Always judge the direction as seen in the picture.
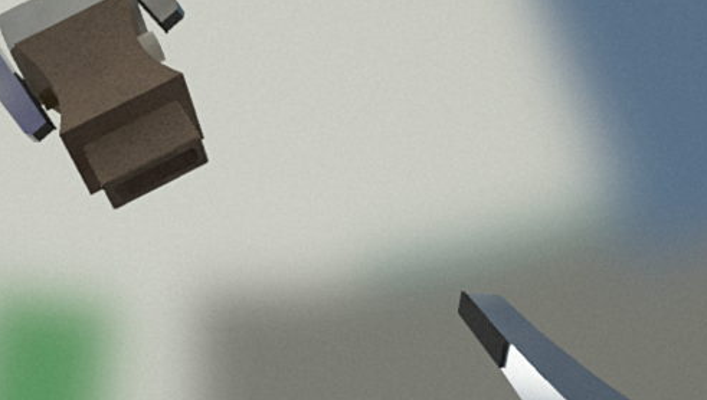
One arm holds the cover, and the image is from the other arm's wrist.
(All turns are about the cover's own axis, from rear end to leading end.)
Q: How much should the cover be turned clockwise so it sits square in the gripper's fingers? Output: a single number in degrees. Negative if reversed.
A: -14
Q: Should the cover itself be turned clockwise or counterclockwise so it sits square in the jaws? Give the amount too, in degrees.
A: 14 degrees counterclockwise
